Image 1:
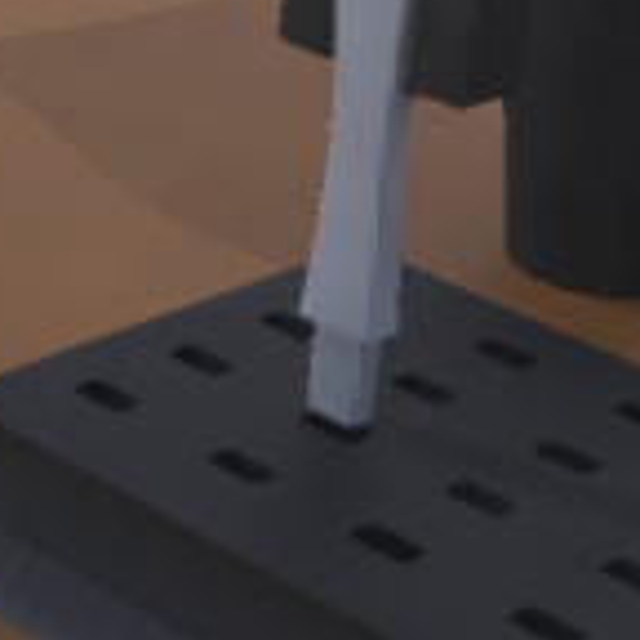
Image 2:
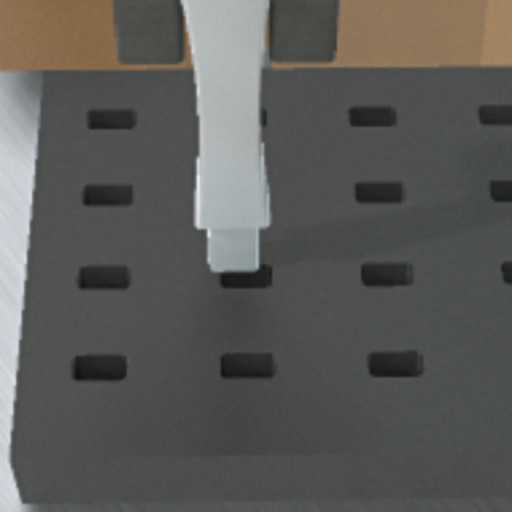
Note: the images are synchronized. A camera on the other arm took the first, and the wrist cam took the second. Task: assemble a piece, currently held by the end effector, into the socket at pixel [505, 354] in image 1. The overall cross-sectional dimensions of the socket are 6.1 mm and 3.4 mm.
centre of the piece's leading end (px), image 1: (338, 412)
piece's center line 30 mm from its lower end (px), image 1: (373, 96)
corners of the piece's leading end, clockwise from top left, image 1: (304, 405), (325, 396), (373, 419), (352, 428)
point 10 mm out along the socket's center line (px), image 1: (520, 257)
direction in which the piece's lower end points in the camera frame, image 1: [-0.06, 0.91, 0.42]
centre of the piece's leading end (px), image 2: (234, 261)
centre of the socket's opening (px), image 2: (242, 117)
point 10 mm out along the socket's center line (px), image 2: (242, 58)
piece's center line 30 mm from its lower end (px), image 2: (228, 73)
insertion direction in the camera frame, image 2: [-0.01, 0.55, 0.84]
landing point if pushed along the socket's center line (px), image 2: (234, 262)
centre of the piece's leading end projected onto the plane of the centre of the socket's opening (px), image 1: (338, 414)
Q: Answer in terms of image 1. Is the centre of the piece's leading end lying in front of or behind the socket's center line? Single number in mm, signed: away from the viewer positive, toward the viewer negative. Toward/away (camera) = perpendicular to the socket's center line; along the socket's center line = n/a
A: -17.9
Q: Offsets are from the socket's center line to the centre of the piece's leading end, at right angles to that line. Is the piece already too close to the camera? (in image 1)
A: Yes
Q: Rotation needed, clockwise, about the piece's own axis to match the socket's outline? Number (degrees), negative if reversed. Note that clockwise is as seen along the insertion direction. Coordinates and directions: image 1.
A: 0
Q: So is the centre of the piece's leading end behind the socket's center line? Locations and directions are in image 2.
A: no
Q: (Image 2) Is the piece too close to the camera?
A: Yes.
